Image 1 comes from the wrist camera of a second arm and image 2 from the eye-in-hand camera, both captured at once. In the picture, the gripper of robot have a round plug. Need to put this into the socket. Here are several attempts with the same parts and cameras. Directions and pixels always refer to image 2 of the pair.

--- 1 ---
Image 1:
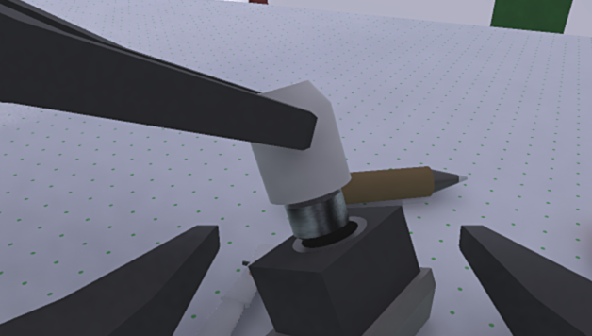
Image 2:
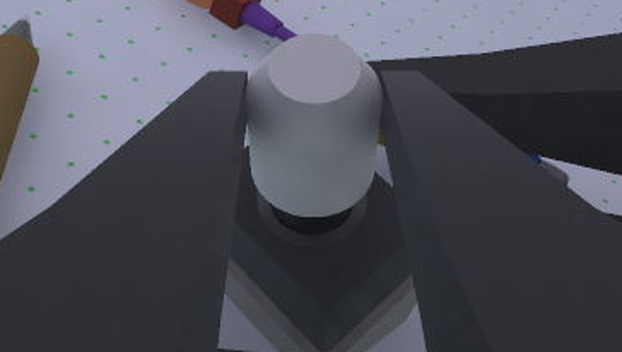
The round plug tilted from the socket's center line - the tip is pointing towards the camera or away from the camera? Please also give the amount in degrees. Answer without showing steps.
3 degrees towards
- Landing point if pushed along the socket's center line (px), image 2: [311, 203]

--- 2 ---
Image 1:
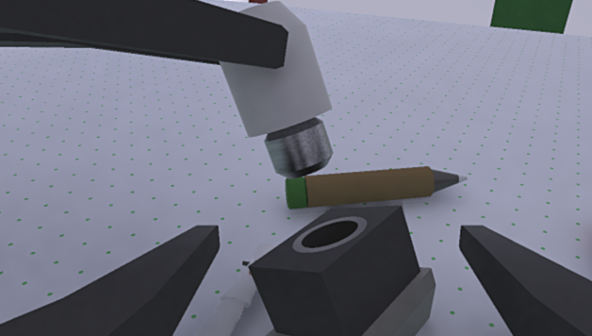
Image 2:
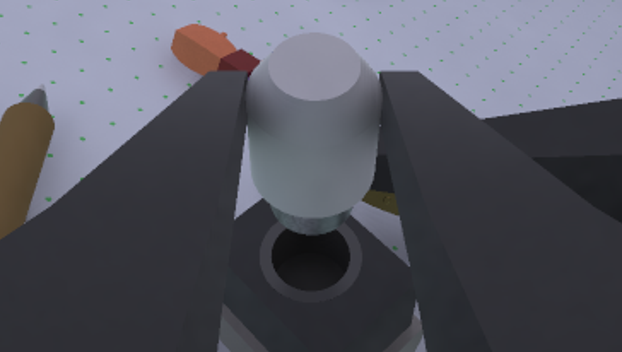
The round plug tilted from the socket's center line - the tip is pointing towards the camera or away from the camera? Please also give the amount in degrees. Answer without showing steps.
0 degrees
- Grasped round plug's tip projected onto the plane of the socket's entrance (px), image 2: [310, 255]

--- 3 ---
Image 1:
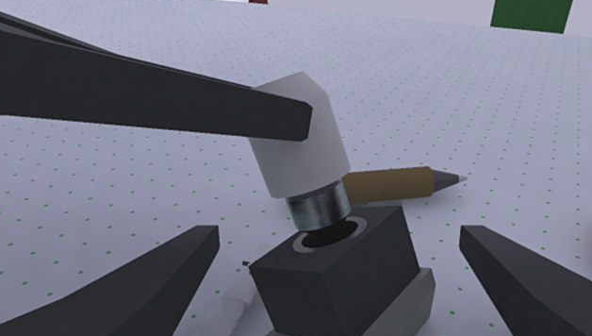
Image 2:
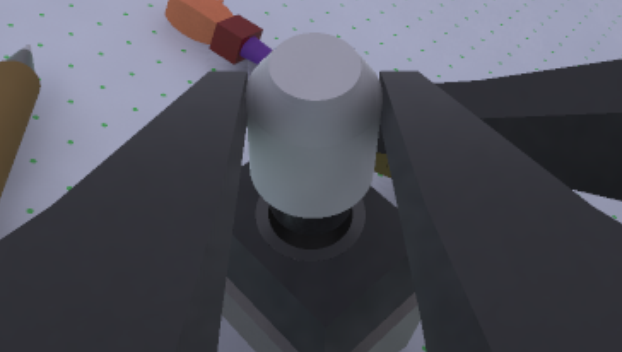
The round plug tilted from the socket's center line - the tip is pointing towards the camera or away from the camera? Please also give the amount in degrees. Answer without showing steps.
0 degrees
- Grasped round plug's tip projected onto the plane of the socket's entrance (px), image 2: [310, 213]

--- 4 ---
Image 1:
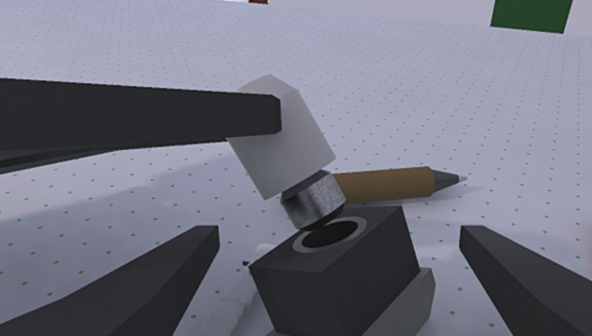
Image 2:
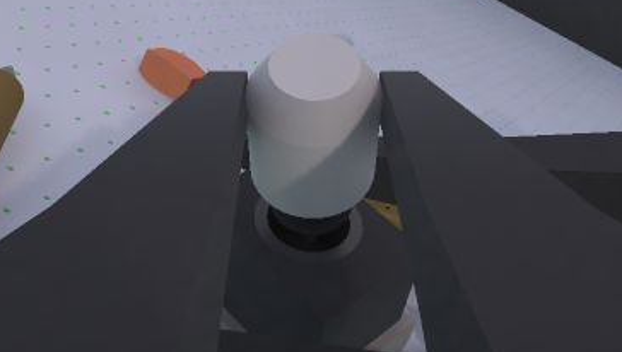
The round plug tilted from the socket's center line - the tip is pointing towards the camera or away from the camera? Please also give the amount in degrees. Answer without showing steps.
12 degrees away
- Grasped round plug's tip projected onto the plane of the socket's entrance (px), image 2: [308, 219]
